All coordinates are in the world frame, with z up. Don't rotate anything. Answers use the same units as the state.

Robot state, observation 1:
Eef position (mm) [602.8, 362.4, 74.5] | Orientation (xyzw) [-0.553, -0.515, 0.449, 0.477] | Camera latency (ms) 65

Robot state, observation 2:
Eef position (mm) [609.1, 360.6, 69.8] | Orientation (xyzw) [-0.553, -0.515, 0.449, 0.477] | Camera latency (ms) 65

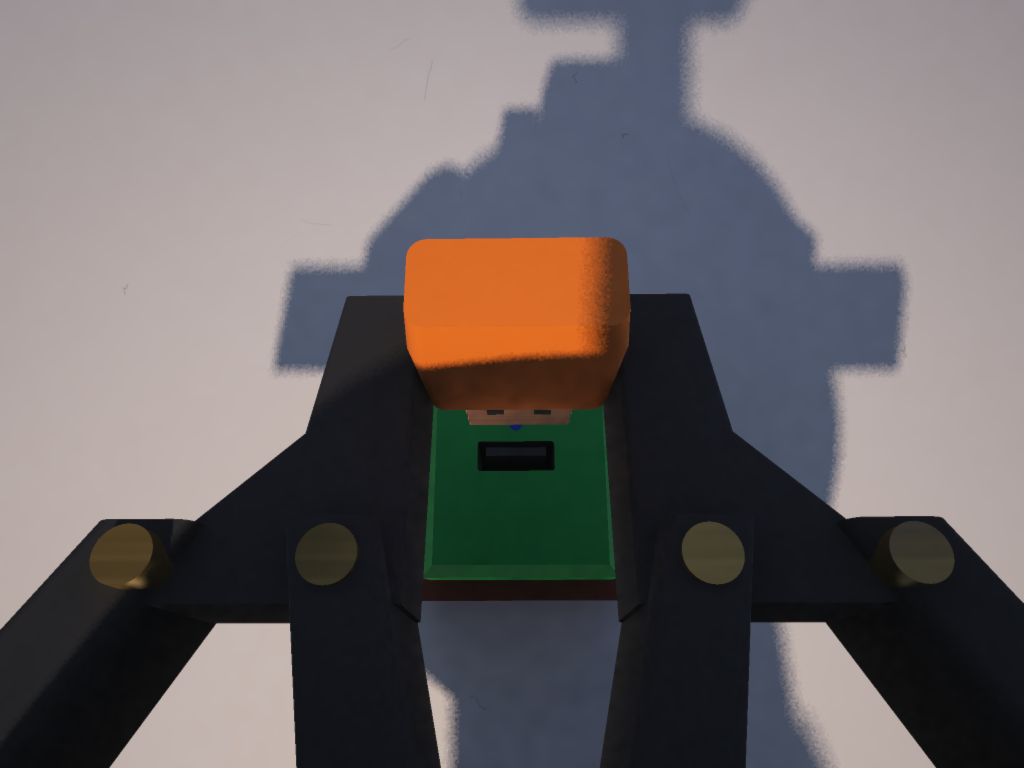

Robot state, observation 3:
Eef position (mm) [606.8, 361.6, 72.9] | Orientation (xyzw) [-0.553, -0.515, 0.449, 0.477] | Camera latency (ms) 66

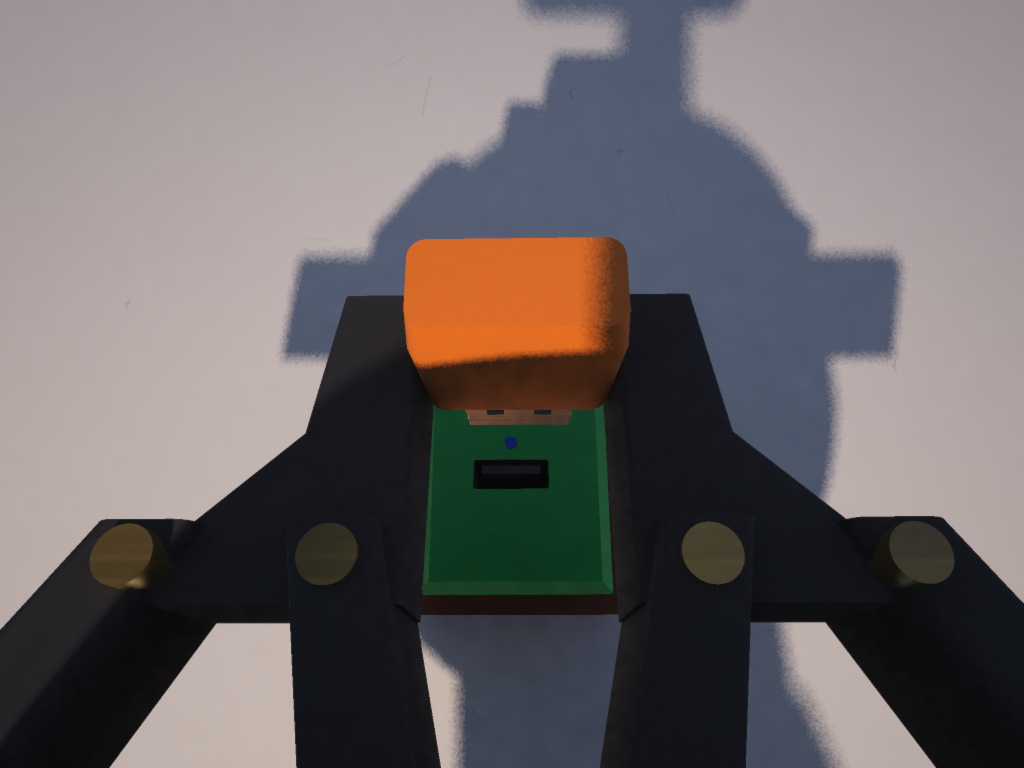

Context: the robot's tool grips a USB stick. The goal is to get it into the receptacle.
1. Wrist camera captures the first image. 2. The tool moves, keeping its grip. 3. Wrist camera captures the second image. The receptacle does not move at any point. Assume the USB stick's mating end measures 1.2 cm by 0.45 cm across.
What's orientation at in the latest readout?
[-0.553, -0.515, 0.449, 0.477]
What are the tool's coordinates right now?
[606.8, 361.6, 72.9]
